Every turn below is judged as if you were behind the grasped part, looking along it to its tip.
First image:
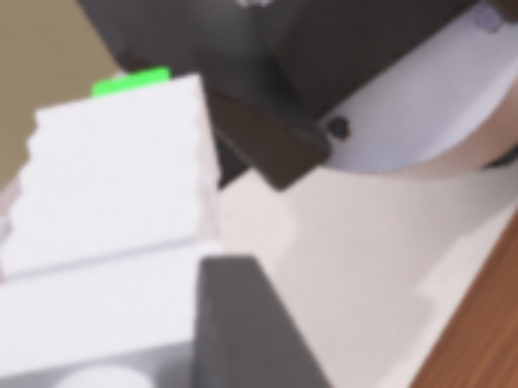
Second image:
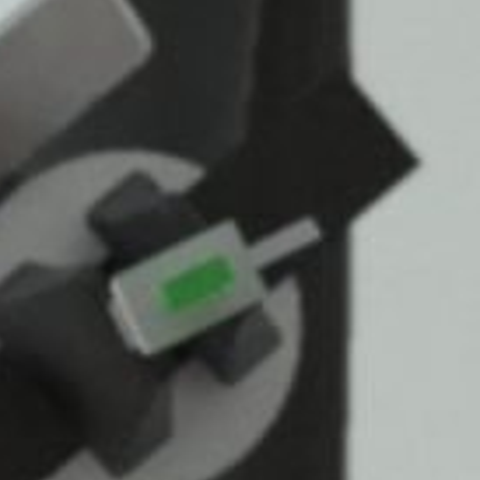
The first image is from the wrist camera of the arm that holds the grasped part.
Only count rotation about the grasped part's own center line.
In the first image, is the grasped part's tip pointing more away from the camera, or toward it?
Away

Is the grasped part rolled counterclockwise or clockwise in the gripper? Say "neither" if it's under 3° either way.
Counterclockwise
